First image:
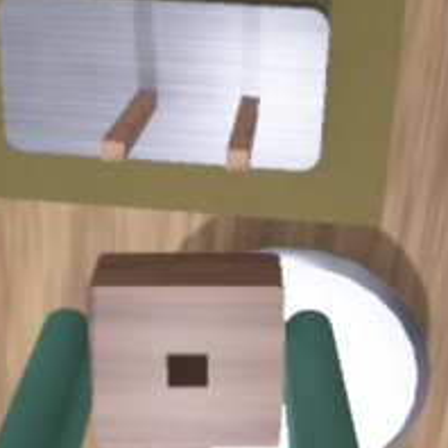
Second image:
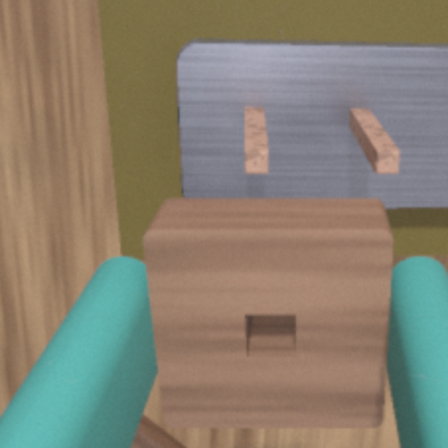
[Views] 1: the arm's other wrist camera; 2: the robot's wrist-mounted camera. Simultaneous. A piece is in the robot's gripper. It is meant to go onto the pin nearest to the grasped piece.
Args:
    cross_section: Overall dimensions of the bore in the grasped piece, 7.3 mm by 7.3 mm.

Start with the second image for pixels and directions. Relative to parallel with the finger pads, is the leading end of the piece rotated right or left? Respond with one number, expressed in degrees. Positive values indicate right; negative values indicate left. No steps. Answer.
0.0

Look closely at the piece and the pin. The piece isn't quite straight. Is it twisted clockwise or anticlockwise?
anticlockwise

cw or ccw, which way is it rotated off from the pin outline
ccw

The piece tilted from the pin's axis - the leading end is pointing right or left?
Right

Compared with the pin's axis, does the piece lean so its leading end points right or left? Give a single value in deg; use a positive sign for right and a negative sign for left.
5.5

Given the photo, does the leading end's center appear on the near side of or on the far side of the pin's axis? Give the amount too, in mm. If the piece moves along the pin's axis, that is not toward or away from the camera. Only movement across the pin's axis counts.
Near side, 3.4 mm

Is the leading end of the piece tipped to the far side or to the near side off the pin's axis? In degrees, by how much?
Near side, 0.1°

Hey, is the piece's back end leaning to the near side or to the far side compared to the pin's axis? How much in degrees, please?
Far side, 0.1°

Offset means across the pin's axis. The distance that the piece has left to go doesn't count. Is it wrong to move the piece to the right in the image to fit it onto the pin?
Yes

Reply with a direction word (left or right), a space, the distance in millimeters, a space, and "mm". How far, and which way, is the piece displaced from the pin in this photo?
right 2.1 mm
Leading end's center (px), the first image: [190, 331]
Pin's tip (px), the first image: [237, 159]
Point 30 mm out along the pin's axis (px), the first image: [227, 204]
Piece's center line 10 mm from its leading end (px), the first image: [188, 364]
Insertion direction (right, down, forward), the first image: [0.10, -0.32, 0.94]
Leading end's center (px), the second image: [275, 295]
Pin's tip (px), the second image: [256, 163]
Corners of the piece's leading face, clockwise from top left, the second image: [160, 197], [385, 197], [376, 380], [179, 380]
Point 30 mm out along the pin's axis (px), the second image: [258, 203]
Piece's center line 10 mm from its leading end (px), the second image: [271, 329]
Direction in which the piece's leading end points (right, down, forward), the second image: [0.00, -0.39, 0.92]
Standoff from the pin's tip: 78.5 mm
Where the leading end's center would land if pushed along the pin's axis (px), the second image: [263, 150]
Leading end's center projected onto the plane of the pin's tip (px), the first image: [230, 170]

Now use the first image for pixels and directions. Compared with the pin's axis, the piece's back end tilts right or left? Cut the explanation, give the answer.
Right

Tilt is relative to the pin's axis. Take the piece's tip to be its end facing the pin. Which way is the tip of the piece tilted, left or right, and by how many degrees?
Left, 5.3 degrees
